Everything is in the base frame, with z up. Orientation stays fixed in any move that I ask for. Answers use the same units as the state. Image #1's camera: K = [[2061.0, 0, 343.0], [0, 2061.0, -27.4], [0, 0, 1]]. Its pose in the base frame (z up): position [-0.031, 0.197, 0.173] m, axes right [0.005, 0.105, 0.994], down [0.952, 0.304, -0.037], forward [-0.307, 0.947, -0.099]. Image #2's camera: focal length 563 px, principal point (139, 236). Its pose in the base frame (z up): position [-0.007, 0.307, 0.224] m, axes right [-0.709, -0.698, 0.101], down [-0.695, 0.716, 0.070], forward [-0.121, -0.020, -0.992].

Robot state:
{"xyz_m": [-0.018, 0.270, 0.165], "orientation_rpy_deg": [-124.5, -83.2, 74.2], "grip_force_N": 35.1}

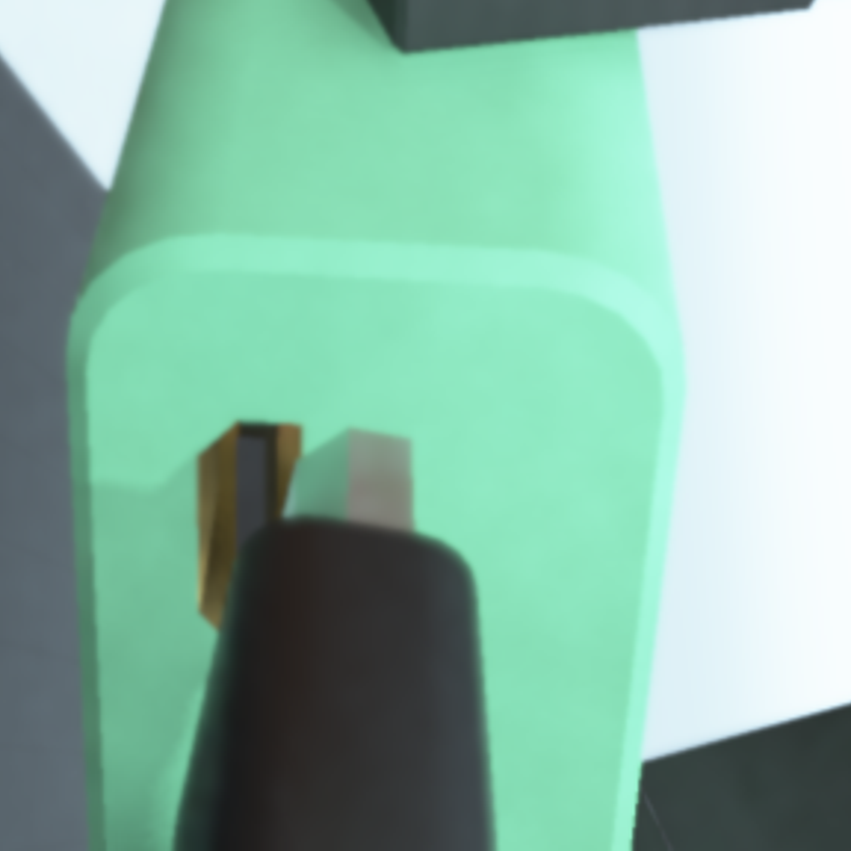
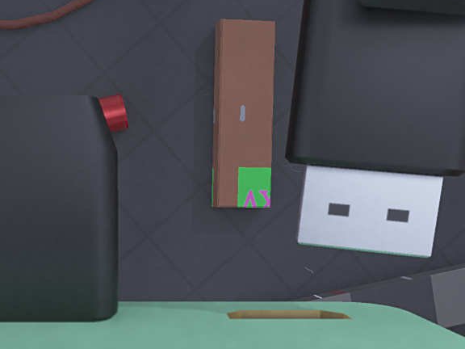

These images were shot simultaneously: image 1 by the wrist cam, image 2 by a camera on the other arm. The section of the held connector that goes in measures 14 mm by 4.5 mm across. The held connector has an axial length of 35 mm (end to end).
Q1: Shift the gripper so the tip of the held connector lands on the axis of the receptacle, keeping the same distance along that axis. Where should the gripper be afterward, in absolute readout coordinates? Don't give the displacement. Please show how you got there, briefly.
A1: Now at [-0.018, 0.270, 0.165]
Move by [0.005, 0.005, -0.005]
x: -0.018 + 0.005 = -0.013
y: 0.270 + 0.005 = 0.275
z: 0.165 - 0.005 = 0.160
Final answer: [-0.013, 0.275, 0.160]
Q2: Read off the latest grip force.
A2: 35.1 N
